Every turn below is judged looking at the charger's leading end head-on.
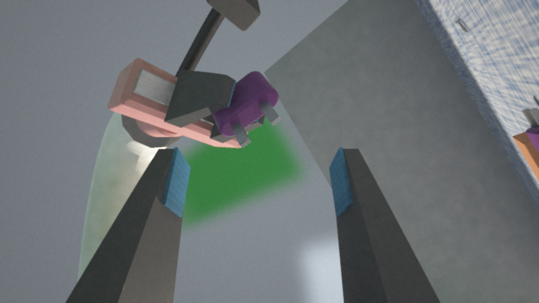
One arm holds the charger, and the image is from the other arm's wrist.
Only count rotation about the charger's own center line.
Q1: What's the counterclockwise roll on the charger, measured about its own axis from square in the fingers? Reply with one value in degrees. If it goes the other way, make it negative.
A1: -19
